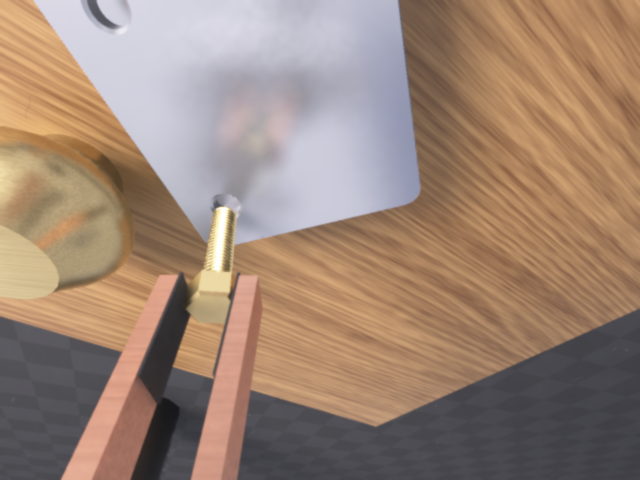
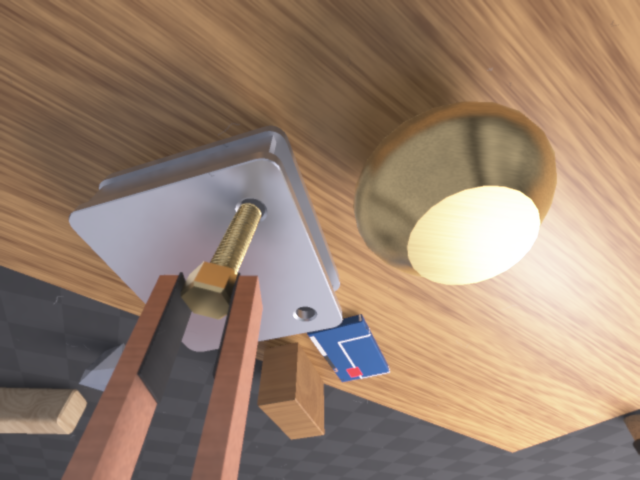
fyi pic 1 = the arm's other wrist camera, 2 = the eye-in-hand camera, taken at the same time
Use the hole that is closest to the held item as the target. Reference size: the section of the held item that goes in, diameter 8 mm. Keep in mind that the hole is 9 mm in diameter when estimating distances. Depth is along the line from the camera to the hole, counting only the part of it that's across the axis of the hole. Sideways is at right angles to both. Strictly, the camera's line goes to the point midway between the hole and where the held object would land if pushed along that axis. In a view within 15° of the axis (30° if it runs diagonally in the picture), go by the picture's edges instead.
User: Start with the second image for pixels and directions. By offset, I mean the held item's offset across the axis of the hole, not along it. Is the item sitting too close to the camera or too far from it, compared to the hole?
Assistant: Too close
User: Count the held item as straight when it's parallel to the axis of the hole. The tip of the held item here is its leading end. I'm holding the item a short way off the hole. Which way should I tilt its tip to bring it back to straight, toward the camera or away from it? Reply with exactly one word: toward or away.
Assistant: away
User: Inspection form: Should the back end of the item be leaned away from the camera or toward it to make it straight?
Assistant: The back end should be leaned 2° toward the camera.
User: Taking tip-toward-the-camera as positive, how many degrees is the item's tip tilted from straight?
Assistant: 2 degrees
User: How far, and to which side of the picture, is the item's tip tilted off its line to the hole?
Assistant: 6° to the right
